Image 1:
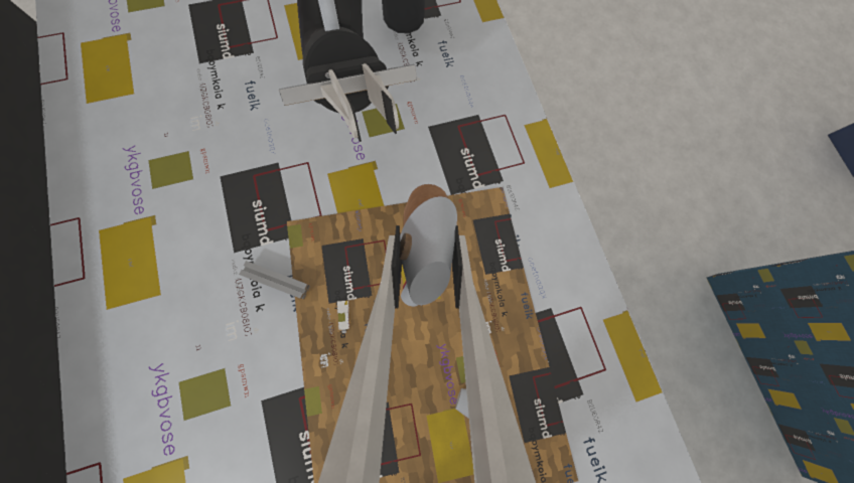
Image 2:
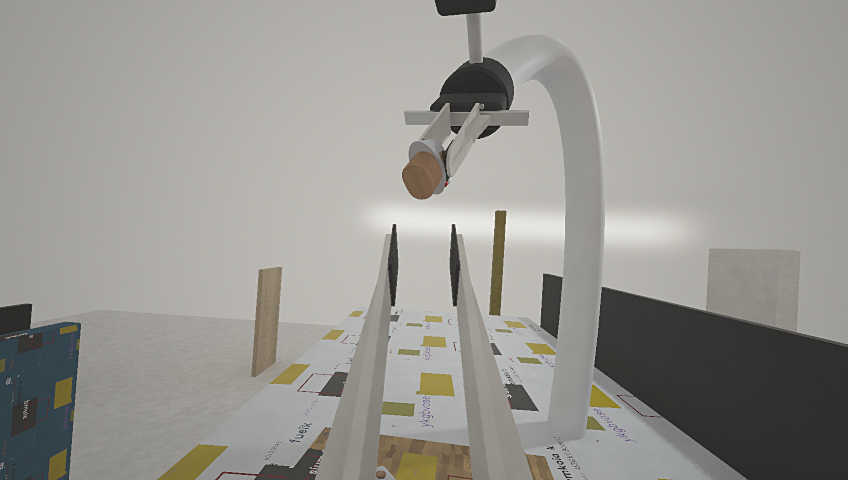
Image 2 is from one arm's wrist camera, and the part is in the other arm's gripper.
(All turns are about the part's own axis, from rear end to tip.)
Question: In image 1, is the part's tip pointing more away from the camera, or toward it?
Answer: away

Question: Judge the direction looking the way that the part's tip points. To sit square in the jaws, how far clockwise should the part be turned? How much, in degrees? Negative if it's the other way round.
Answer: -21

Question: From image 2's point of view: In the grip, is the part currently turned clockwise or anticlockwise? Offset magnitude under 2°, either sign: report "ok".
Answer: anticlockwise
